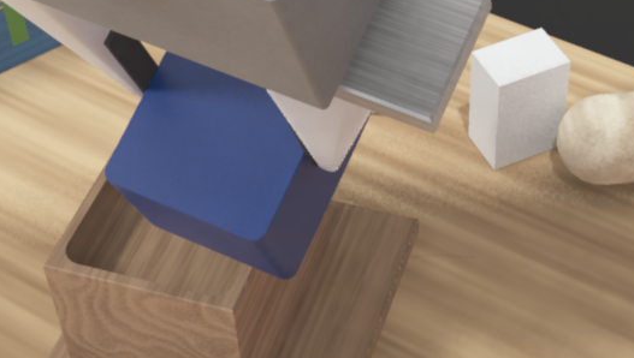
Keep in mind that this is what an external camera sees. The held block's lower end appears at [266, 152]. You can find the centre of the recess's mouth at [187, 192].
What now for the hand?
Tilt the held block's upper end 11 deg to the right and 23 deg away from the viewer, pivoting on its lower end. Turn it 9 deg anticlockwise, as seen from its upper end. Move the held block 19.9 mm to the left and 7.8 mm away from the viewer. Then slide it straight in.
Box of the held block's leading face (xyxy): [145, 30, 385, 283]
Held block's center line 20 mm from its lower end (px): [247, 123]
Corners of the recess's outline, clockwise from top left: [154, 99], [307, 131], [226, 299], [58, 259]
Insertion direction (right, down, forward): [0.02, 0.71, 0.70]
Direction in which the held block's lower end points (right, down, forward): [0.14, 0.35, 0.93]
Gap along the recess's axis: 18.4 mm
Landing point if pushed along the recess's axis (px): [271, 204]
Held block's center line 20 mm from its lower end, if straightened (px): [259, 91]
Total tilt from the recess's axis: 25 deg
